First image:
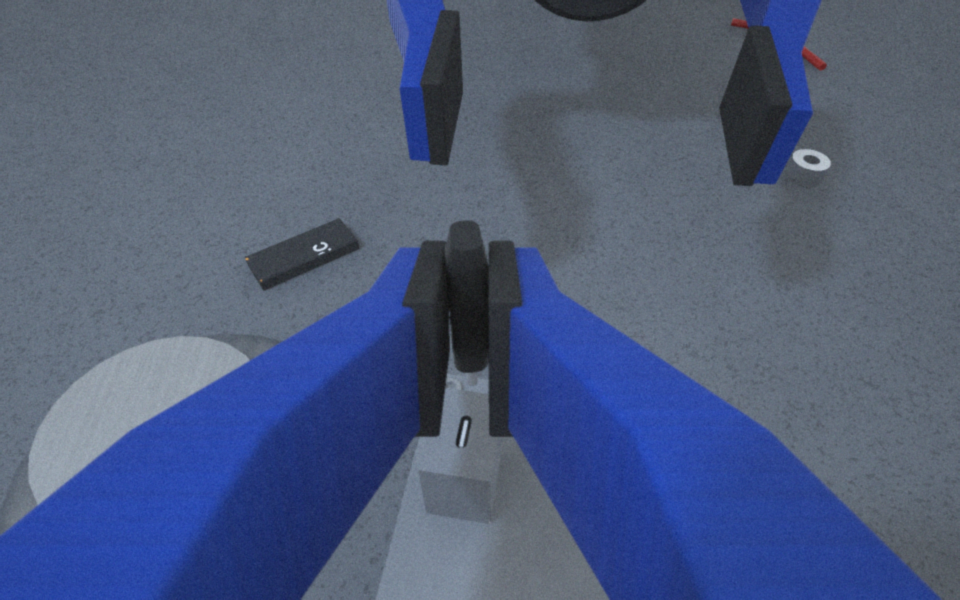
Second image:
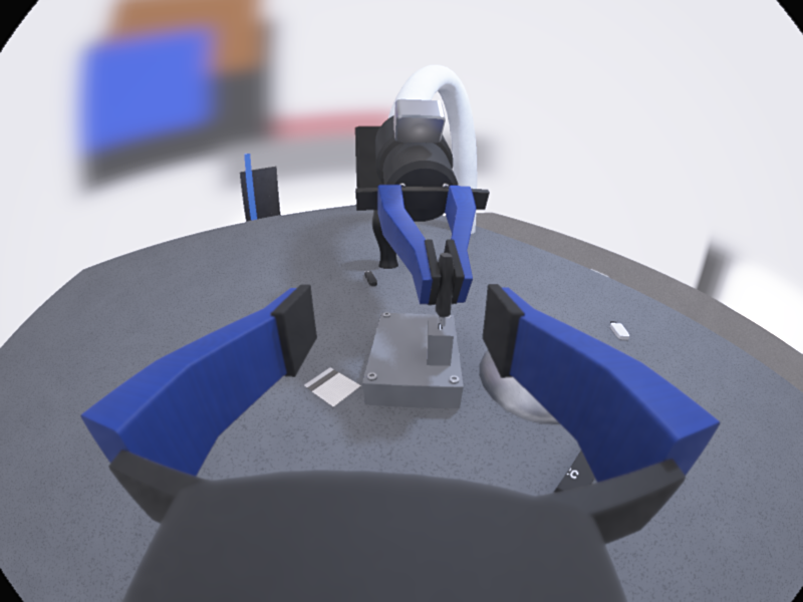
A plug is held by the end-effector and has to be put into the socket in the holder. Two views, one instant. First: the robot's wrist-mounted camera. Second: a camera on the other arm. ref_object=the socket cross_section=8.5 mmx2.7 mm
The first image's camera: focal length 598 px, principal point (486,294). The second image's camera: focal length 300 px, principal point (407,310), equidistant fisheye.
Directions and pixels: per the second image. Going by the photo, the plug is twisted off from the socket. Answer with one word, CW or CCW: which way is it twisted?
CCW
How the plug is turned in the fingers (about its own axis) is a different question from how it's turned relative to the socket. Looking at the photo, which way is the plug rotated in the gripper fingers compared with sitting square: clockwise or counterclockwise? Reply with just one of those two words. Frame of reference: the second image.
counterclockwise
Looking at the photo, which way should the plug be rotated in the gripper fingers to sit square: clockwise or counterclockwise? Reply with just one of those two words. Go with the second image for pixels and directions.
clockwise
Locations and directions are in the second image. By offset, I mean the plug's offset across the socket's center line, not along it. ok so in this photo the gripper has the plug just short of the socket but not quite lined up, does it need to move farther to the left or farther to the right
farther to the left
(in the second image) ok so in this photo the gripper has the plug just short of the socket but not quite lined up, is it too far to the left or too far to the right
too far to the right
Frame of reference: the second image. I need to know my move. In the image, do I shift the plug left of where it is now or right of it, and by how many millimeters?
Left of it, 1.0 mm
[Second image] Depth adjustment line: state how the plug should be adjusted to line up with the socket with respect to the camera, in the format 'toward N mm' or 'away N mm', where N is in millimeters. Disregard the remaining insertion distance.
away 10.7 mm
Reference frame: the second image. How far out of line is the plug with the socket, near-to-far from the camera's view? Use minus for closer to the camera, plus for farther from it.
-10.7 mm
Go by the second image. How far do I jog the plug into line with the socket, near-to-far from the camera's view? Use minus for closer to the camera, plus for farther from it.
+10.7 mm
